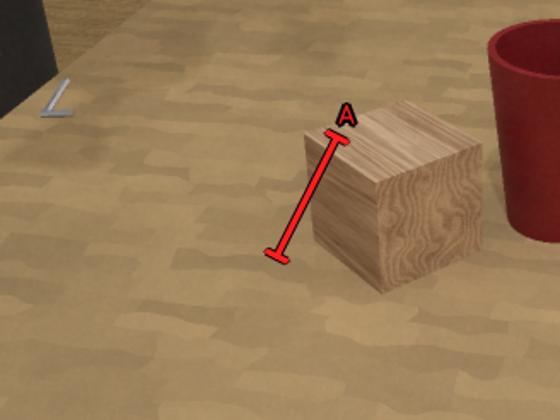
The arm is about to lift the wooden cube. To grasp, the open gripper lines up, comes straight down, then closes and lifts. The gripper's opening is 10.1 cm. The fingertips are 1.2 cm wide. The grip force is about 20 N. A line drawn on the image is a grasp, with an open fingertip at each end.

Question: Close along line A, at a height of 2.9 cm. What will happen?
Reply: It slips out as the fingers close.
